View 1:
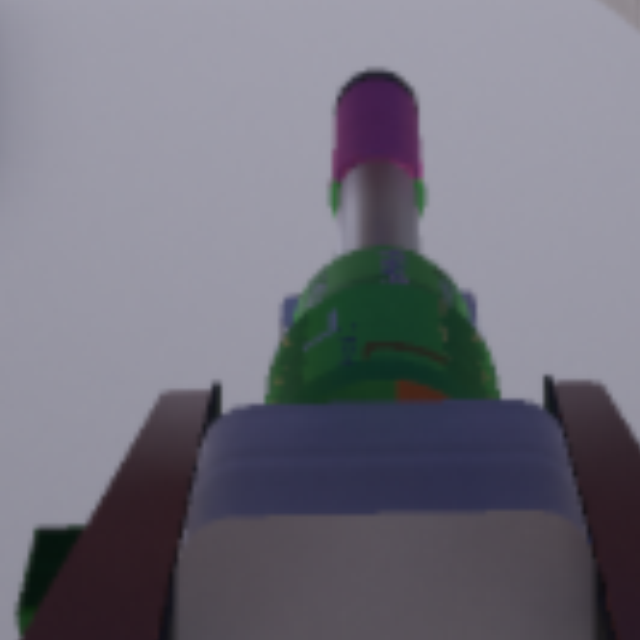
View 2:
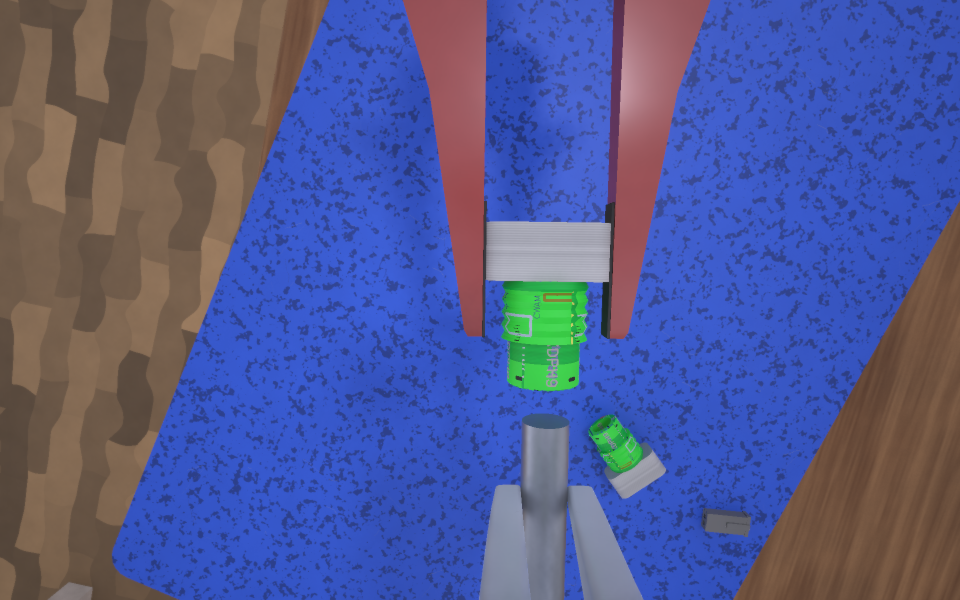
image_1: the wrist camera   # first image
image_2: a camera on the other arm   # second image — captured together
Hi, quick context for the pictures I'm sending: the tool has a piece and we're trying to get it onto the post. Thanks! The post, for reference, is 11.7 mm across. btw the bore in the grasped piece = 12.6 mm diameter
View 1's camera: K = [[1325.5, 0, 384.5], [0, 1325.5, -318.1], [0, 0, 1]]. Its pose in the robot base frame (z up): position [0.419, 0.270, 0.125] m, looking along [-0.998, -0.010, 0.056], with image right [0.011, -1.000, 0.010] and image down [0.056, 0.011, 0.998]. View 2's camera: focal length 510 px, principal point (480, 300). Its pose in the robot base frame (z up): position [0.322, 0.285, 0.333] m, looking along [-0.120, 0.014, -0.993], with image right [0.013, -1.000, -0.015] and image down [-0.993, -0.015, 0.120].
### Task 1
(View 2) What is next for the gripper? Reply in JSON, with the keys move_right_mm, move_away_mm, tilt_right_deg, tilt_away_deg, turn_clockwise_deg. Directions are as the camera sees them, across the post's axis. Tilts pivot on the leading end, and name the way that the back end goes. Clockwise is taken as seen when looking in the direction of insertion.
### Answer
{"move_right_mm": 1.0, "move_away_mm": -10.5, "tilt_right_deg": 0, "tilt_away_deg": 0, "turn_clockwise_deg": 0}
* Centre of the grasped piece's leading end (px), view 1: (381, 332)
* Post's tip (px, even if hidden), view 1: (380, 393)
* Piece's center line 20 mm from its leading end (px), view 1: (383, 448)
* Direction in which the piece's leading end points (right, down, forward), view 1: [-0.01, -0.03, 1.00]
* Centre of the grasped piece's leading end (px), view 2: (542, 381)
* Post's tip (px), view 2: (545, 420)
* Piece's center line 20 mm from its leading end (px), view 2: (544, 306)
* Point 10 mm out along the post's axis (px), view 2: (546, 380)
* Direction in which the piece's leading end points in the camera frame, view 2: [-0.01, 1.00, 0.09]
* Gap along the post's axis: 7 mm
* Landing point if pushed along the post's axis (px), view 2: (541, 407)
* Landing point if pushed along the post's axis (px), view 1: (381, 299)
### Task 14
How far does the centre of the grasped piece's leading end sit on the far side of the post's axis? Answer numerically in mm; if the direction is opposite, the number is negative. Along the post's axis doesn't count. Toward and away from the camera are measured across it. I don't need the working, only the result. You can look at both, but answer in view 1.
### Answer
-11
